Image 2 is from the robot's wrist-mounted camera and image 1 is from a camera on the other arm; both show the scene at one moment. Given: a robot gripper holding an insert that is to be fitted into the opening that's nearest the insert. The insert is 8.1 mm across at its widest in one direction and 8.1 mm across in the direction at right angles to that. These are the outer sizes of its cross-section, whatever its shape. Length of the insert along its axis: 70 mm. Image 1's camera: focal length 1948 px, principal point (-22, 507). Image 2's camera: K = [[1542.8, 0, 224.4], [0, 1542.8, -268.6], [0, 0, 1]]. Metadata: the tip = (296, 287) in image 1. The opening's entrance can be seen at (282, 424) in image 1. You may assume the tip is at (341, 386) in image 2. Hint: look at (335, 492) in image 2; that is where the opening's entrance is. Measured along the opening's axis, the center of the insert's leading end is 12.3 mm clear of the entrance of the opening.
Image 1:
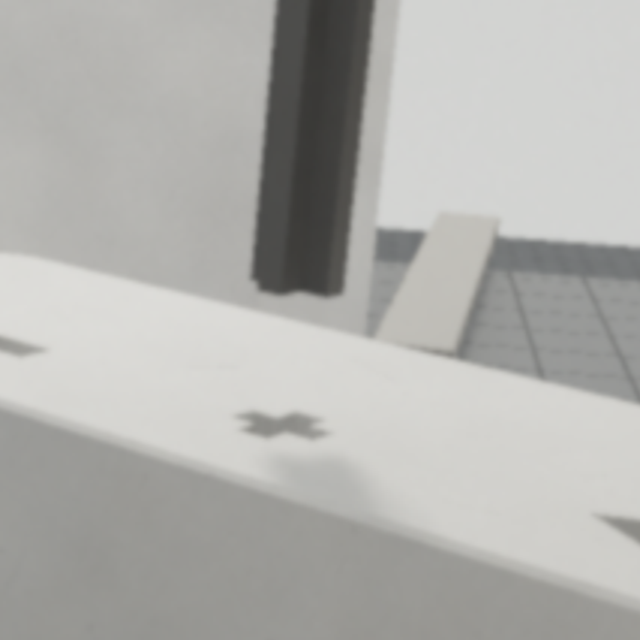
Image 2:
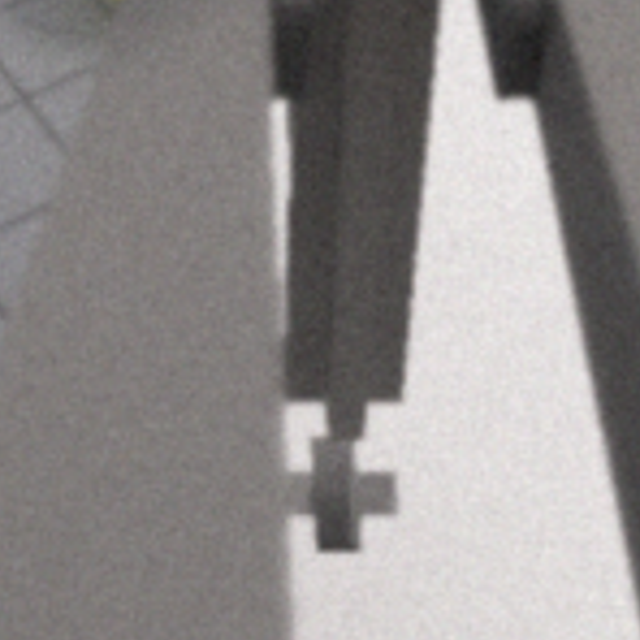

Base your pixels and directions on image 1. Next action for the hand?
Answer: It's lined up and straight, so guide it straight in.

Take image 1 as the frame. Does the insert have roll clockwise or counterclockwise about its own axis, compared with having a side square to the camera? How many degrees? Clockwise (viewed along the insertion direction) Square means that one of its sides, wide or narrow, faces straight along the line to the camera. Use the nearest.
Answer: Clockwise, 35°
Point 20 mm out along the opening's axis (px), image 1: (303, 197)
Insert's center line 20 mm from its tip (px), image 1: (320, 48)
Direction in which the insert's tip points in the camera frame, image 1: [-0.04, 0.94, 0.34]
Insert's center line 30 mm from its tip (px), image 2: (362, 58)
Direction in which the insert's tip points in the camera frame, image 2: [0.00, 0.85, 0.53]
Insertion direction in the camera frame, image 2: [0.00, 0.85, 0.52]
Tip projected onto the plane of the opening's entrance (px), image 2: (334, 495)
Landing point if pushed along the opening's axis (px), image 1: (283, 425)
